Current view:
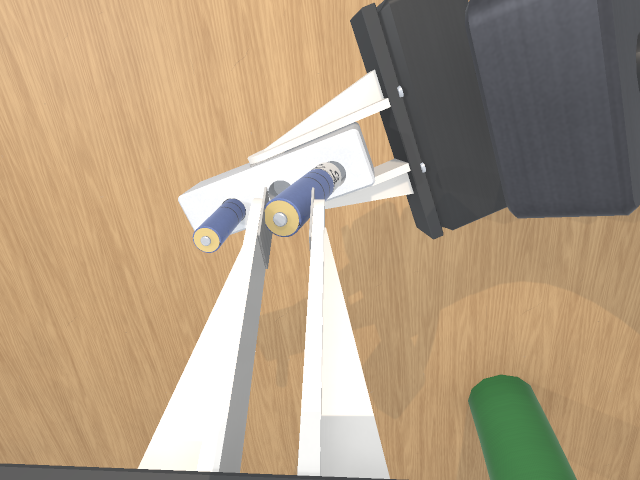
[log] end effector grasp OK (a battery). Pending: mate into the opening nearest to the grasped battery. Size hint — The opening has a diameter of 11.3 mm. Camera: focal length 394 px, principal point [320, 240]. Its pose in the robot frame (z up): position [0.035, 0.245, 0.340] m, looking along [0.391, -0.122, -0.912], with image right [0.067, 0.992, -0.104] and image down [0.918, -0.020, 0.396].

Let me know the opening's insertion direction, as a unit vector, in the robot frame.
[0.00, -0.01, -1.00]
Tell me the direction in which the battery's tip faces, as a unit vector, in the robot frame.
[0.01, 0.18, -0.98]
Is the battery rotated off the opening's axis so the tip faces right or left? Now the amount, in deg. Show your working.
Tip at [327, 176]
30 mm back along its center line: [299, 202]
If it were straight, that would be at [318, 203]
The difference has a component of 19.4 px left
At about 3.51 px/mm, that's 19.4 / 3.51 = 5.5 mm
Its tail end leans asin(5.5 / 30) = 11° that way, so its tip points right
Answer: right, 11°
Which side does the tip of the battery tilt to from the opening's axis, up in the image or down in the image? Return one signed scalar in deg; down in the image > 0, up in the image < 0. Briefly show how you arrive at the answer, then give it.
Tip at [327, 176]
30 mm back along its center line: [299, 202]
If it were straight, that would be at [318, 203]
The difference has a component of 0.1 px down in the image
At about 3.38 px/mm, that's 0.1 / 3.38 = 0.0 mm
Its tail end leans asin(0.0 / 30) = 0° that way
Answer: 0
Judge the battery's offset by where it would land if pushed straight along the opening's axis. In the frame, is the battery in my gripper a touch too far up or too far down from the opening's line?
up
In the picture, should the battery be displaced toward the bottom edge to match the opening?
Yes
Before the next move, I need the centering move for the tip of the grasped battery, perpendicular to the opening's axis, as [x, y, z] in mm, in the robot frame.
[4.8, 0.0, 0.0]
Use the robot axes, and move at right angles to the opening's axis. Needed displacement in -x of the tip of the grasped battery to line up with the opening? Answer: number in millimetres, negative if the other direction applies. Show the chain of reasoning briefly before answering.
Move right ≈ 0.3 mm, along [0.07, 1.00, -0.01]
Move down in the image ≈ 4.8 mm, along [1.00, -0.07, 0.00]
x: 0.3 × 0.07 + 4.8 × 1.0 = 4.8 mm
Answer: -4.8
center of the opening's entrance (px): [332, 174]
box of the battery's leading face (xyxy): [313, 162, 341, 190]
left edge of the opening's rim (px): [318, 174]
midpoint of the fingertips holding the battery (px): [291, 206]
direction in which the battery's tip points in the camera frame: [0.28, -0.38, 0.88]
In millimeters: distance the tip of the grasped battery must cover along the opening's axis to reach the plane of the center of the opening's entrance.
Can't tell exactly when looking along the axis: roughly 11 to 28 mm. A side view would help.
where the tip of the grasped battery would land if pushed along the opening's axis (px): [331, 163]
